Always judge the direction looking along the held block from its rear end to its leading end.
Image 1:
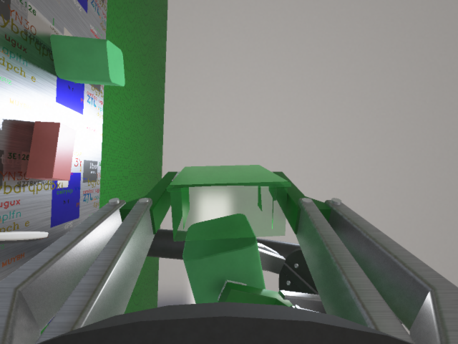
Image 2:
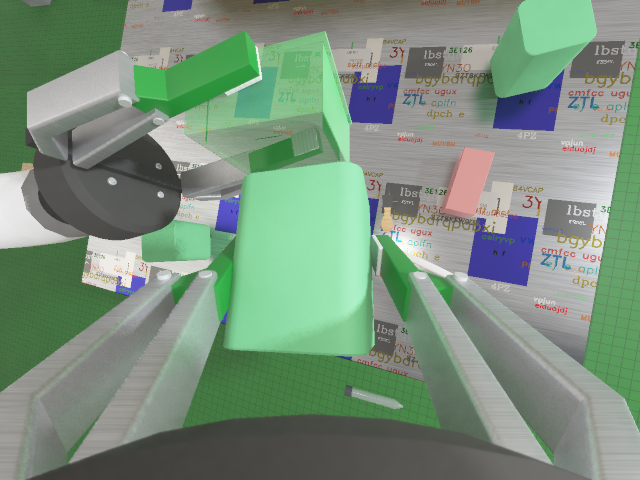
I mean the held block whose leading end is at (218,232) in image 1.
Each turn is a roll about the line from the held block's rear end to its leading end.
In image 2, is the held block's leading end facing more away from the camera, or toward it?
Away
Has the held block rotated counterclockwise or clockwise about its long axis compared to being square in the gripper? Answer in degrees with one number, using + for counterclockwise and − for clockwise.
+16
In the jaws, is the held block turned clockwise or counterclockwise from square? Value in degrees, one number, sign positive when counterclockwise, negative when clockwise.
+16
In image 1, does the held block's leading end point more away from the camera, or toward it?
Toward
